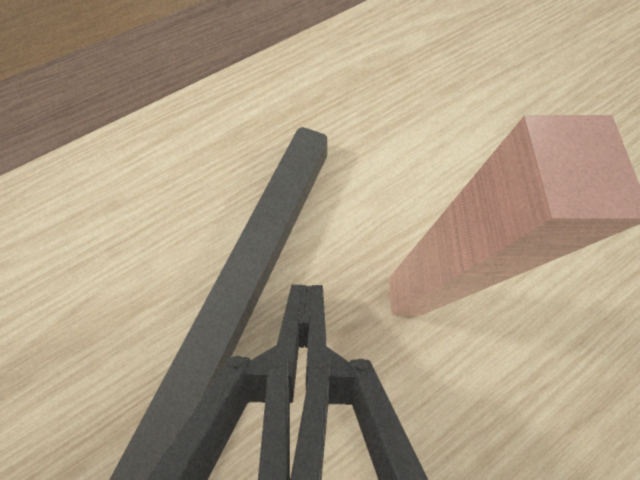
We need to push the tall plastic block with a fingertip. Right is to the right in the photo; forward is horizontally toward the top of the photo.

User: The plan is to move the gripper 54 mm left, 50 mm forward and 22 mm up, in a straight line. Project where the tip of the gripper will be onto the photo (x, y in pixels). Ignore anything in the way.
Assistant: (199, 190)

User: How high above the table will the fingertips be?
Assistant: 34 mm

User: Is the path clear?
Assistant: No.
